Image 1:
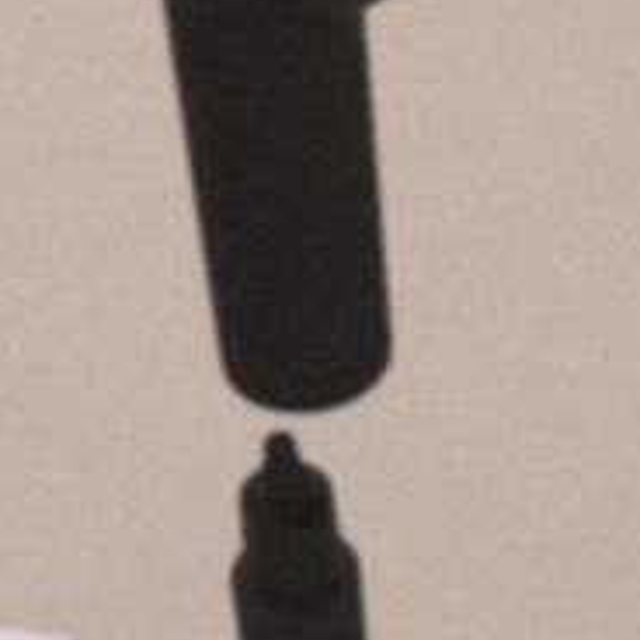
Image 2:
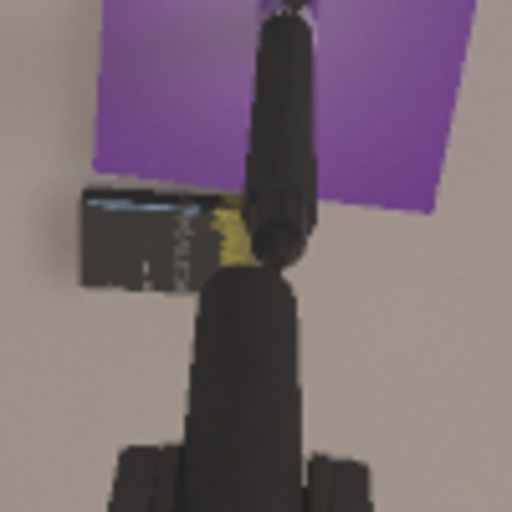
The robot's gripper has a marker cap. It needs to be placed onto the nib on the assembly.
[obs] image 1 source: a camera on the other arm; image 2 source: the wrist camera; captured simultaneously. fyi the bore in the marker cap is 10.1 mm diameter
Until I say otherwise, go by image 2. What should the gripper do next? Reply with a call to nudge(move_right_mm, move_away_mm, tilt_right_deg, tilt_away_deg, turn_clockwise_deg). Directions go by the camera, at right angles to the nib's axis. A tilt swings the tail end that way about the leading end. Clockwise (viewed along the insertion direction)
nudge(3.6, -0.7, -1, 0, 0)
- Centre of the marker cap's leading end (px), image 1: (306, 354)
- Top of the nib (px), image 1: (279, 442)
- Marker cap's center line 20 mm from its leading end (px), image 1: (281, 143)
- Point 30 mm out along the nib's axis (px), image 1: (243, 147)
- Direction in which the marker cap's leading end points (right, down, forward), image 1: [0.09, 0.69, 0.72]
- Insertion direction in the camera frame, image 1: [0.07, 0.68, 0.73]
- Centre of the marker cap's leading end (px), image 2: (247, 307)
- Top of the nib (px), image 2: (277, 264)
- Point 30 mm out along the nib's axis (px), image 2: (273, 377)
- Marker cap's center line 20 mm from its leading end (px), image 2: (244, 388)
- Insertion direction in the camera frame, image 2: [0.03, -0.52, 0.85]
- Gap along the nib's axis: 0.012 m
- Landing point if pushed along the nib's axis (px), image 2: (250, 267)
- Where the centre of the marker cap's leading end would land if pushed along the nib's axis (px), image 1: (317, 461)
